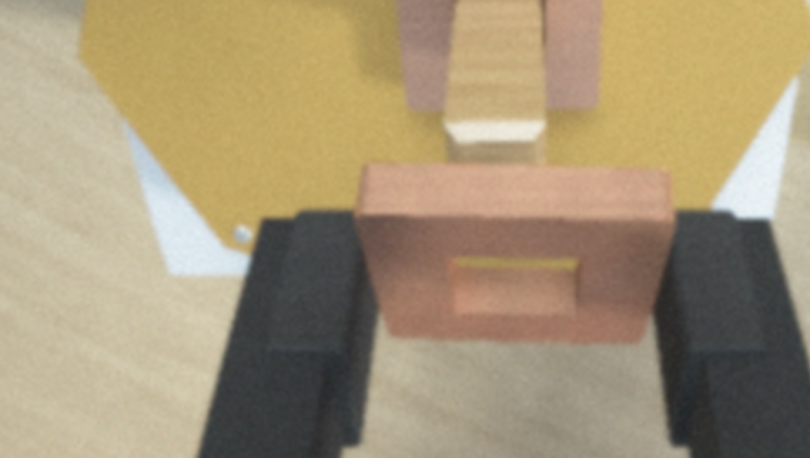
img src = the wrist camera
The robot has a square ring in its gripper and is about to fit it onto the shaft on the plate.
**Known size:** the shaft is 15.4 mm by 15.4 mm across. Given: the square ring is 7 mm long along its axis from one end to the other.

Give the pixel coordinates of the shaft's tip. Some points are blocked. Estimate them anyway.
[496, 170]
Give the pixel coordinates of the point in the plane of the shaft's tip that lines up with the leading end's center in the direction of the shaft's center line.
[516, 162]
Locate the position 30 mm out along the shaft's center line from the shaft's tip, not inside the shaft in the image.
[492, 312]
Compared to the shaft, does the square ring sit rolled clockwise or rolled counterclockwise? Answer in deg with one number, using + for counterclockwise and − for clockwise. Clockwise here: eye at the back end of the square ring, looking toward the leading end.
-1
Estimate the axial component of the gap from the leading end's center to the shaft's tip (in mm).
18 mm
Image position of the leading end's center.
[516, 239]
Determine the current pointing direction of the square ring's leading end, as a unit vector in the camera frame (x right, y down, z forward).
[0.03, -0.85, 0.53]
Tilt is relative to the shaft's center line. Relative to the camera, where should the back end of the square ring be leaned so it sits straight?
Toward the camera
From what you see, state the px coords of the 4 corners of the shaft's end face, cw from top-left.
[457, 141], [533, 140], [533, 199], [461, 200]
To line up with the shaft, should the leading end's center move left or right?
left
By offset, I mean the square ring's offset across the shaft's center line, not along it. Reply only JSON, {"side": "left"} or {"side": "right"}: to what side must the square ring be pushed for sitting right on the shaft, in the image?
{"side": "left"}
